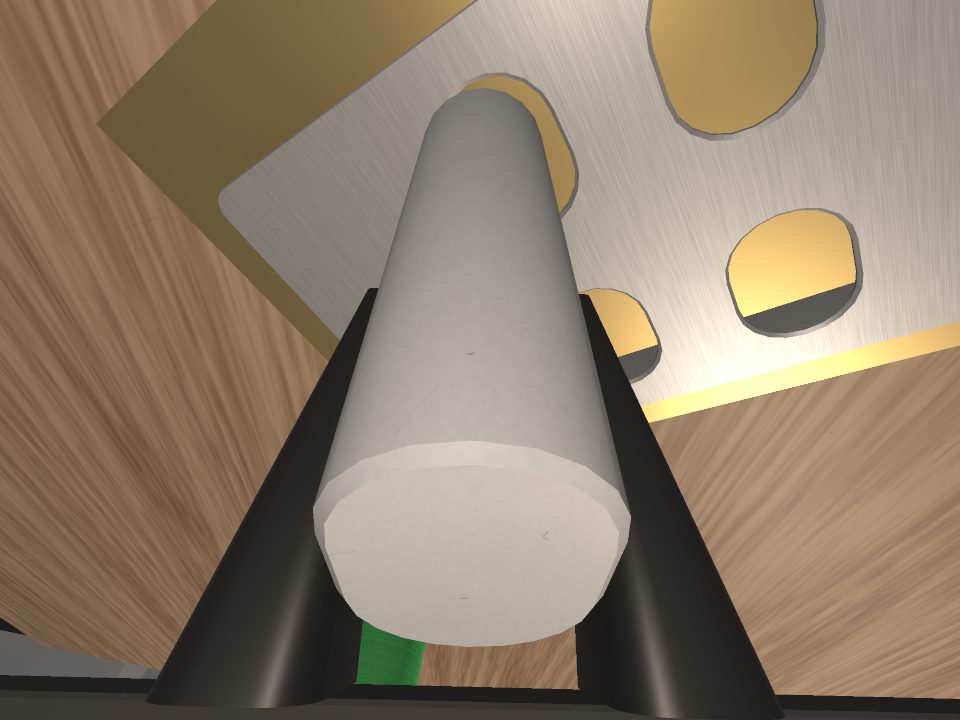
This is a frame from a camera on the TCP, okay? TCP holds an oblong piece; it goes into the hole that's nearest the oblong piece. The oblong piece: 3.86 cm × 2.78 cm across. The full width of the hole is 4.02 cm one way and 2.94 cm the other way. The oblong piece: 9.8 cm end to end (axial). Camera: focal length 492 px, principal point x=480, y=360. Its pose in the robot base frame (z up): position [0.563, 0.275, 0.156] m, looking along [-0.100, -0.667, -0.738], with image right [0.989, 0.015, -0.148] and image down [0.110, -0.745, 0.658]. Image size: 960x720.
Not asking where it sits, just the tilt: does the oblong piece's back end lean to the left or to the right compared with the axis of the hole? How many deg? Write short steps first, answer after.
Tip at x=482, y=174
50 mm back along its center line: x=478, y=290
If it were straight, that would be at x=439, y=287
The difference has a component of 38.4 px to the right
At about 5.97 px/mm, that's 38.4 / 5.97 = 6.4 mm
Its back end leans asin(6.4 / 50) = 7° that way, so its tip points to the left
Answer: 7 degrees right

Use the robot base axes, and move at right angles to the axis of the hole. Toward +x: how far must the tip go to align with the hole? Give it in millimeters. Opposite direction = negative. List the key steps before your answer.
Move to the right ≈ 5.1 mm, along [0.96, -0.28, 0.00]
Move further from the camera ≈ -1.5 mm, along [-0.28, -0.96, 0.00]
x: 5.1 × 0.96 + -1.5 × -0.28 = 5.3 mm
Answer: 5.3

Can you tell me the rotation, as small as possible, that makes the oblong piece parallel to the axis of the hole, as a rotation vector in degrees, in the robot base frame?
[0, -8, 0]

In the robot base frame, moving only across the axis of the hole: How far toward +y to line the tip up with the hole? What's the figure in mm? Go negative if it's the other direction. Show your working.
Move to the right ≈ 5.1 mm, along [0.96, -0.28, 0.00]
Move further from the camera ≈ -1.5 mm, along [-0.28, -0.96, 0.00]
y: 5.1 × -0.28 + -1.5 × -0.96 = 0.0 mm
Answer: 0.0

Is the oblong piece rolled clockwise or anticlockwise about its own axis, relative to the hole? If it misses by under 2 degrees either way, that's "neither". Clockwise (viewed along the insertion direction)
clockwise

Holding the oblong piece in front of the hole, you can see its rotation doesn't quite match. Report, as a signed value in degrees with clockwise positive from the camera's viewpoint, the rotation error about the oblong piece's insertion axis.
+33 degrees

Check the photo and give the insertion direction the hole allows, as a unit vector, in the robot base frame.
[0.00, 0.00, -1.00]

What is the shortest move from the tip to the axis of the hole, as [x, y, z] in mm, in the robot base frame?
[5.3, 0.0, 0.0]

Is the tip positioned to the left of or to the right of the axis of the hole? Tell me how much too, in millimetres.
5.1 mm left

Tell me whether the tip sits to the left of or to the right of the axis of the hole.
left
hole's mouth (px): x=507, y=162
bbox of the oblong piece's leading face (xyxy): [429, 93, 536, 241]
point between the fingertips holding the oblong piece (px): x=478, y=307
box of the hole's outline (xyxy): [440, 77, 574, 232]
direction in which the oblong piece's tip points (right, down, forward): [0.01, -0.67, 0.74]
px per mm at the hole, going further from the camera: 3.9
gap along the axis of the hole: 9.0 mm
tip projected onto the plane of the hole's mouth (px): x=487, y=161
